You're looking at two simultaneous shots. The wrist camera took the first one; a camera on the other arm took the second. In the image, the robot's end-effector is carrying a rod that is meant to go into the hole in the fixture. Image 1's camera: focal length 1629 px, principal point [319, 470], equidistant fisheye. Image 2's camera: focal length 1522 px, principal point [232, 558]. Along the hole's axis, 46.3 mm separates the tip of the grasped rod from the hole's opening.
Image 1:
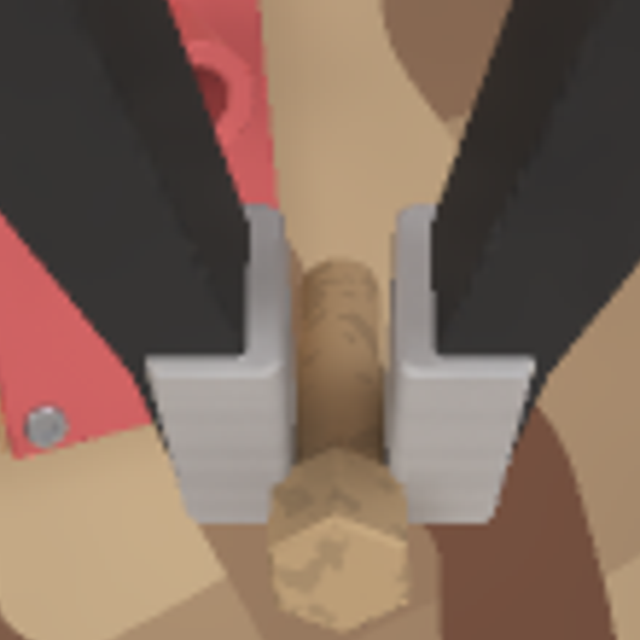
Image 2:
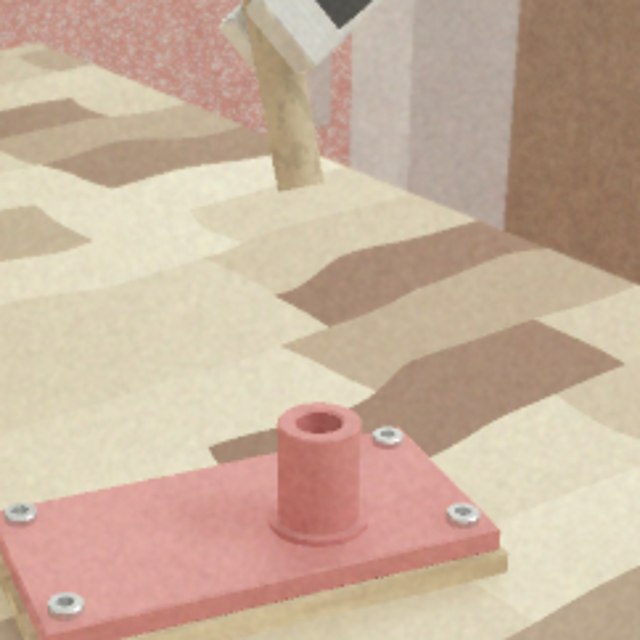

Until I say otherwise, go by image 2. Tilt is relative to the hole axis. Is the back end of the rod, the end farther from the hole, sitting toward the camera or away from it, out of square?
Away from it
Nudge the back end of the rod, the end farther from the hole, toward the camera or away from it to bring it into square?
Toward the camera
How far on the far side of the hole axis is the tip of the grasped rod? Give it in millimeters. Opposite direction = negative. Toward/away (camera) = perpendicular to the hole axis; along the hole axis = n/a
-2.2
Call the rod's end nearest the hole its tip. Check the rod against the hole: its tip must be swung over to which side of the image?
Left
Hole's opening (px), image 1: [194, 103]
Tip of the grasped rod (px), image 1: [340, 292]
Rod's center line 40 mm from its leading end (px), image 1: [339, 553]
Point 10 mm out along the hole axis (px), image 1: [219, 131]
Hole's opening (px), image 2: [319, 420]
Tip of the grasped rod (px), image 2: [301, 187]
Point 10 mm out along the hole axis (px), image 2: [319, 373]
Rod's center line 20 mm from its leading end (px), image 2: [279, 67]
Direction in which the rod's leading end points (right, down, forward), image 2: [0.19, 0.95, 0.23]
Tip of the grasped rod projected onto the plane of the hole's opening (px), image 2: [301, 426]
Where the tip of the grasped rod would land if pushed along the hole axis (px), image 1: [204, 130]
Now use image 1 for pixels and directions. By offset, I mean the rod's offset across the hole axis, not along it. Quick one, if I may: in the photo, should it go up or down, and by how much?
Up, 3.8 mm
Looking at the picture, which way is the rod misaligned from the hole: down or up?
Down
